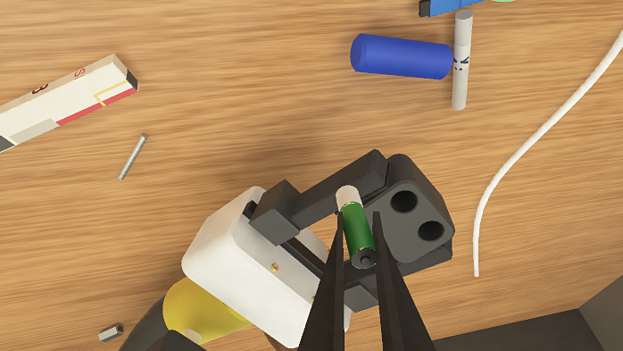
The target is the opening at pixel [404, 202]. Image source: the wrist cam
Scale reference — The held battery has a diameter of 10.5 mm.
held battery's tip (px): (347, 194)
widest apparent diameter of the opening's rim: 27 px
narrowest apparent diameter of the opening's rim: 22 px
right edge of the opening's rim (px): (417, 200)
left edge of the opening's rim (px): (391, 204)
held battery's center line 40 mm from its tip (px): (362, 251)
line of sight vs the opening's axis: 34 degrees
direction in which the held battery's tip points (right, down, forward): [-0.11, -0.57, 0.82]
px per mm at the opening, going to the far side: 1.8
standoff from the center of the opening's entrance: 6 mm
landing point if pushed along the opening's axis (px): (346, 188)

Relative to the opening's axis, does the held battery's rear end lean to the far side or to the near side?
far side

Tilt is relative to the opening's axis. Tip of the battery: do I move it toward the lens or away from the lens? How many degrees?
Away from the lens, 2°

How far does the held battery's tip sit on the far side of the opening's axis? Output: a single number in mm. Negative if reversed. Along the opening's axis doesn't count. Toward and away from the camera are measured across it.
-12

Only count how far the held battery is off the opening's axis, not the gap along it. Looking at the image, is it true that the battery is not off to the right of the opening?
Yes

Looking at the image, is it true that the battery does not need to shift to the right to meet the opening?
No

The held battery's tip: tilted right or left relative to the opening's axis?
left
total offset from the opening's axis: 28 mm
